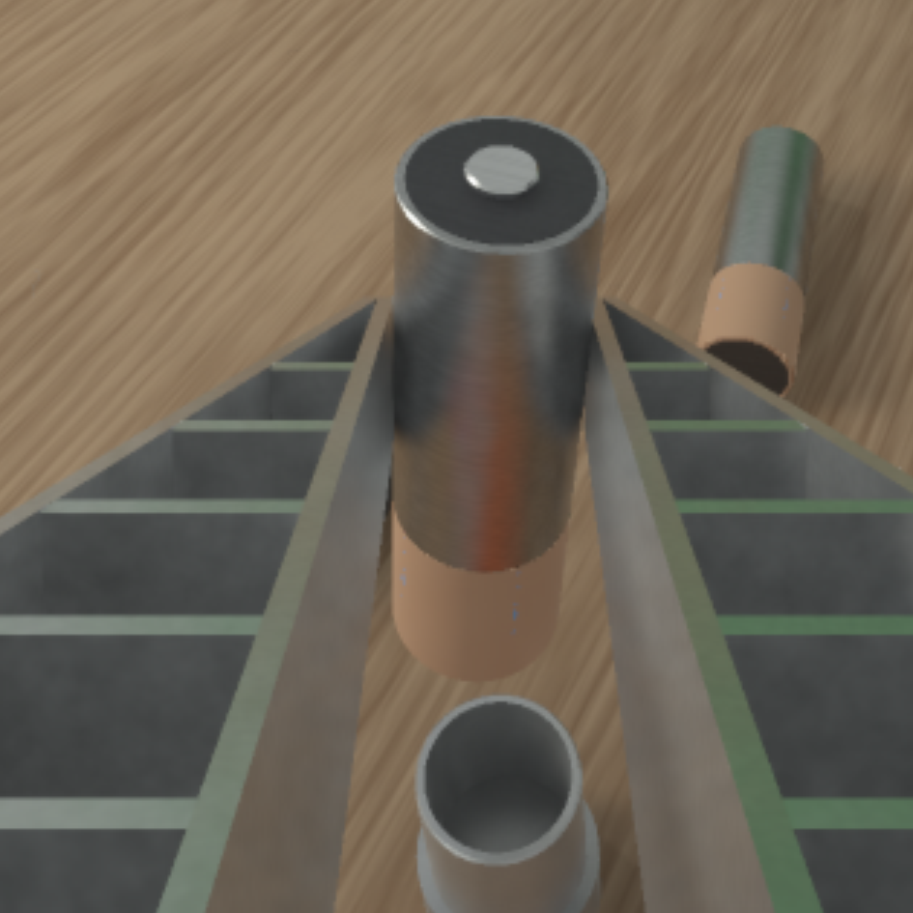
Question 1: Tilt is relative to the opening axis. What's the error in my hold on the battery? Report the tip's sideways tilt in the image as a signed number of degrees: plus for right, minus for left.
-6°
